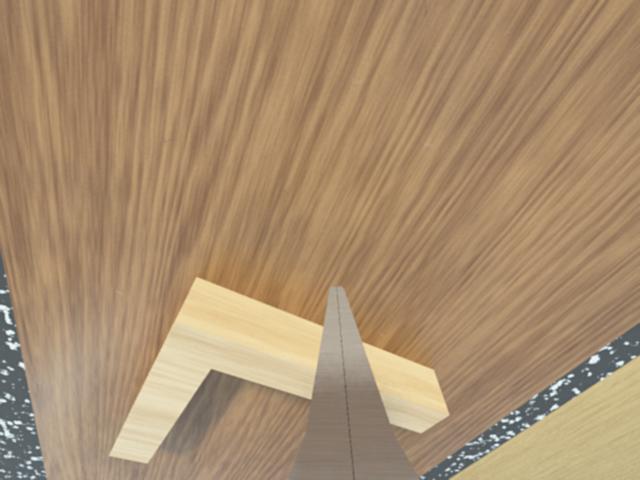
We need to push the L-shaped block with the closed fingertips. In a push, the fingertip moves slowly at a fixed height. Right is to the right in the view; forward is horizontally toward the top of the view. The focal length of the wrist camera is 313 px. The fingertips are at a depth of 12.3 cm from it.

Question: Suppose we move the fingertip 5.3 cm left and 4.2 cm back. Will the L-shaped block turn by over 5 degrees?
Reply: Yes

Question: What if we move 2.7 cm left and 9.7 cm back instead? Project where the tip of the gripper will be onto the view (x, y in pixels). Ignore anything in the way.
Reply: (282, 418)

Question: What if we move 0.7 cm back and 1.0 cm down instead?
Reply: (334, 288)
